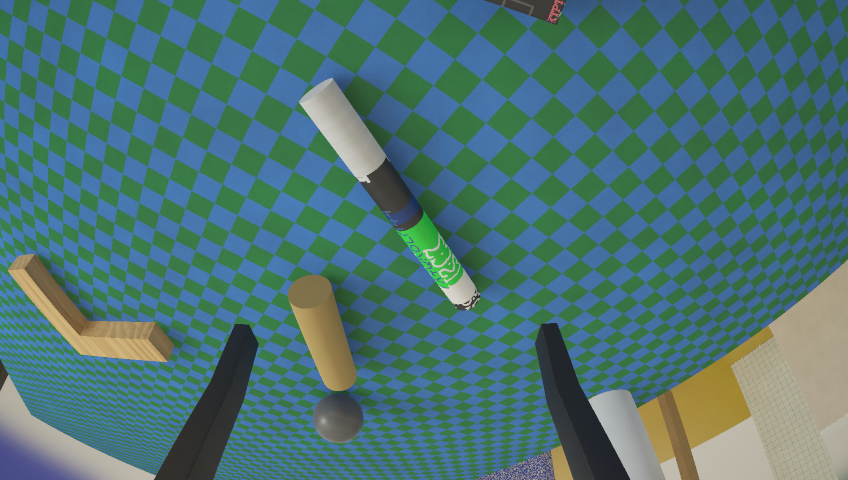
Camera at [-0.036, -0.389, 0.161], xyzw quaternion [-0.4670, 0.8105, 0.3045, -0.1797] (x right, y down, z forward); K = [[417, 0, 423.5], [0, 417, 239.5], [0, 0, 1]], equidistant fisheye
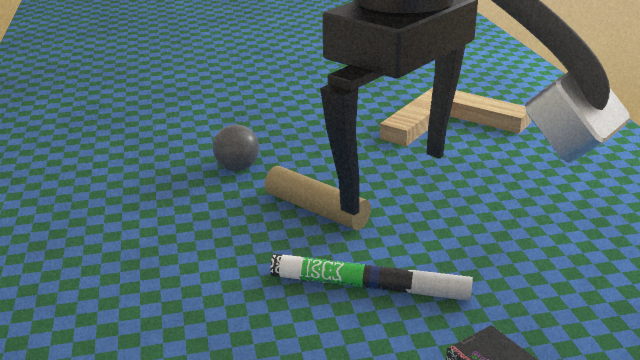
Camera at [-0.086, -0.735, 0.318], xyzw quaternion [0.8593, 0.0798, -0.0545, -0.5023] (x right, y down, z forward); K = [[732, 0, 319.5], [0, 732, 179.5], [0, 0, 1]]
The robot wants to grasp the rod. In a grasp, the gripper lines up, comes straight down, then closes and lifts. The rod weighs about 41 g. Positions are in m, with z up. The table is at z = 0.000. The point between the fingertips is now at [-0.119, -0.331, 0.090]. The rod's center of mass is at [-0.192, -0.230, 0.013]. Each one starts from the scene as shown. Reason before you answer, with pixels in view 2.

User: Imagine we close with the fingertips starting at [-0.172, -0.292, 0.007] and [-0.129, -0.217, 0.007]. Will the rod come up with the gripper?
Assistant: Open fingertips: [325, 247] and [394, 201]
Their height above the table: 0.007 m
Way in: clear.
The fingers overlap it by 0.018 m from their tips.
Width at the pads: 0.024 m
Once gripped, the pads press on it head-on.
Weight: about 41 g
Center of mass: [316, 196], 0.046 m horizontally from the middle of where it's gripped
The pads can hold that.
Answer: Yes

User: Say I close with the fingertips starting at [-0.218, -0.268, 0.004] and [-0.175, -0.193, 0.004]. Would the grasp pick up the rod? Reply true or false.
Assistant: Open fingertips: [274, 227] and [344, 185]
Their height above the table: 0.004 m
Way in: clear.
The fingers overlap it by 0.021 m from their tips.
Width at the pads: 0.024 m
Once gripped, the pads press on it head-on.
Weight: about 41 g
Center of mass: [316, 196], 0.004 m horizontally from the middle of where it's gripped
The pads can hold that.
Answer: true

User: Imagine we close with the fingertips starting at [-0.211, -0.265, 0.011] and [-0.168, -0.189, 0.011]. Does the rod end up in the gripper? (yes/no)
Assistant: Open fingertips: [283, 219] and [352, 177]
Their height above the table: 0.011 m
Way in: clear.
The fingers overlap it by 0.015 m from their tips.
Width at the pads: 0.024 m
Once gripped, the pads press on it head-on.
Weight: about 41 g
Center of mass: [316, 196], 0.001 m horizontally from the middle of where it's gripped
The pads can hold that.
Answer: yes
